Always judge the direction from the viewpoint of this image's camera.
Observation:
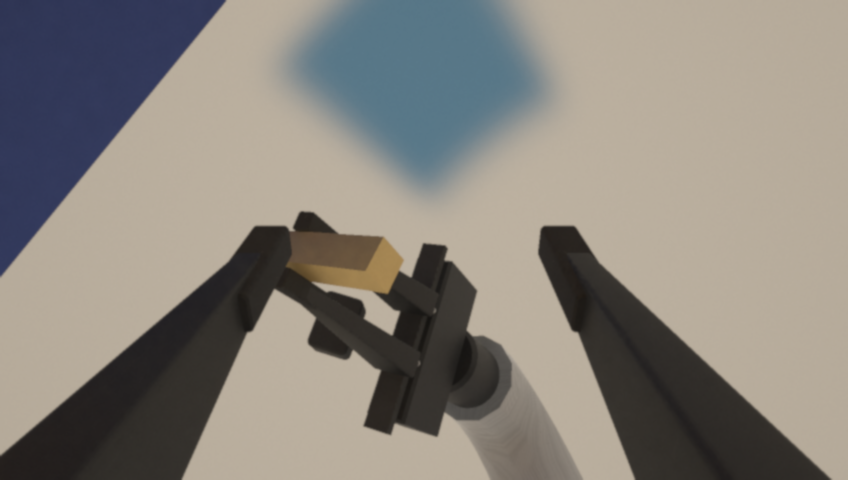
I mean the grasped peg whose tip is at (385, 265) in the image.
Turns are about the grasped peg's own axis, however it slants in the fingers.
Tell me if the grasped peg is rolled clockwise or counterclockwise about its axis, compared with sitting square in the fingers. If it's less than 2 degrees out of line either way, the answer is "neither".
clockwise

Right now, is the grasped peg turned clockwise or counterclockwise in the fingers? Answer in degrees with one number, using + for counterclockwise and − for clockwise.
-9
